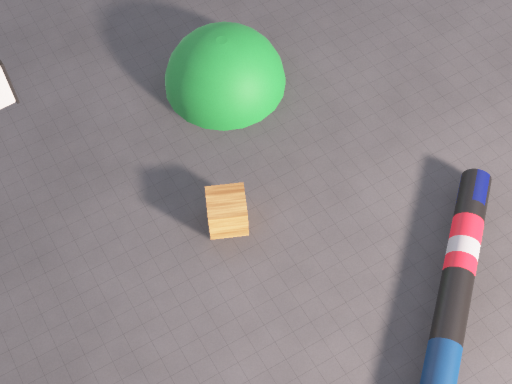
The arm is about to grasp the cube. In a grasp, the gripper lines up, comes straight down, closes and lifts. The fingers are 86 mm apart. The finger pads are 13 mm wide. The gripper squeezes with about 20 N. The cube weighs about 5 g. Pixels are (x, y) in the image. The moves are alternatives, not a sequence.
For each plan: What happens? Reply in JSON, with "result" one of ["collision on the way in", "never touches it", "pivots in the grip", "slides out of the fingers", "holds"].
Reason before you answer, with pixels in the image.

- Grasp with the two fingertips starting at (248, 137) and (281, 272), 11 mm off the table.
Way in: clear.
Between the pads: nothing. They close 2 mm to the side of it.
Answer: {"result": "never touches it"}

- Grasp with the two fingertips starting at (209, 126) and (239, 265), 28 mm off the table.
Way in: clear.
Between the pads: nothing. They close 7 mm short of it.
Answer: {"result": "never touches it"}

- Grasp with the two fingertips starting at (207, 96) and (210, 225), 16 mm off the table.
Way in: a finger hits the dome at (215, 69).
Answer: {"result": "collision on the way in"}
